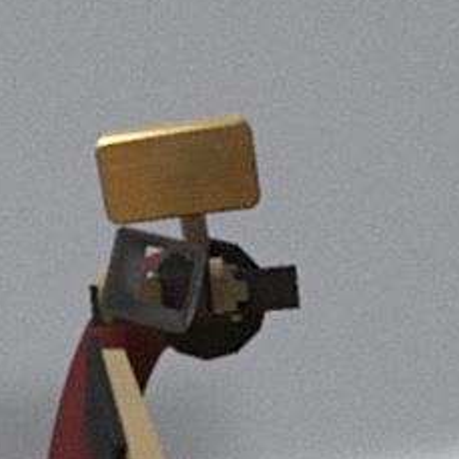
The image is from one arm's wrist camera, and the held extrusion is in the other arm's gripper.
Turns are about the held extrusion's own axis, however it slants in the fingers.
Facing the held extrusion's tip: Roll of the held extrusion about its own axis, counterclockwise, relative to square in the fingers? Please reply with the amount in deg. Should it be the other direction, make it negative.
-20

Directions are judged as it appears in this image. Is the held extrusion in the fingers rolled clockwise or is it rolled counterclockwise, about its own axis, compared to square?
clockwise

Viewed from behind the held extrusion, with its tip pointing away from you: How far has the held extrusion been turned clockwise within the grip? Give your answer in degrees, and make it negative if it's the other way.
-20

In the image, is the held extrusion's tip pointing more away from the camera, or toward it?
toward

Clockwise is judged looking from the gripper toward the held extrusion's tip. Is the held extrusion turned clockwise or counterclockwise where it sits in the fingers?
counterclockwise
